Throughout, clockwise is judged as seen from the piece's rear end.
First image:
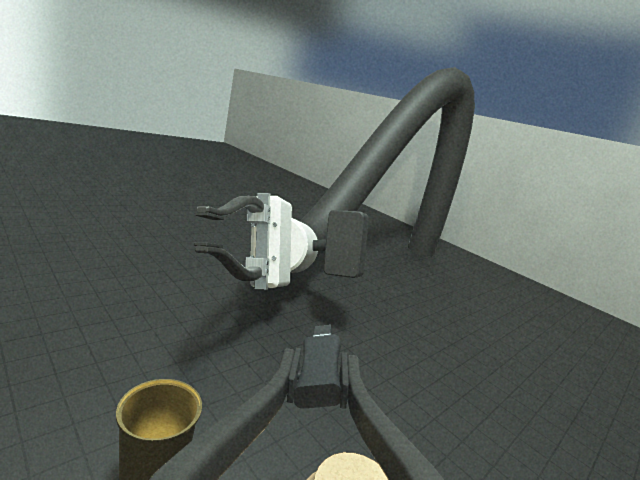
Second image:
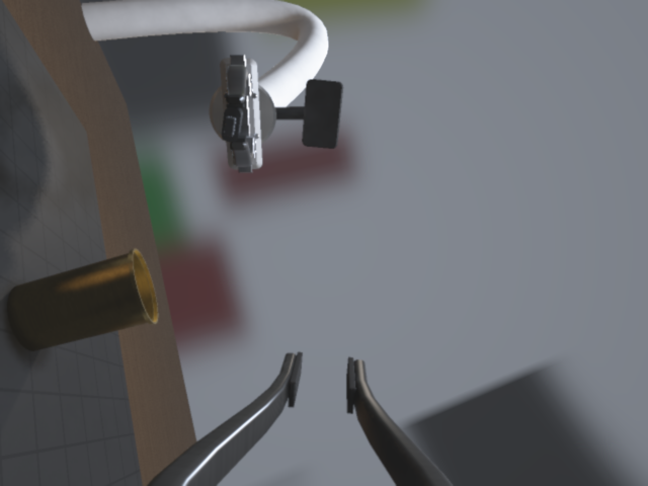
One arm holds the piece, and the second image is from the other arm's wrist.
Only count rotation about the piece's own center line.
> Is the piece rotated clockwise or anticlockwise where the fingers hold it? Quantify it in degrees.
Anticlockwise, 12 degrees
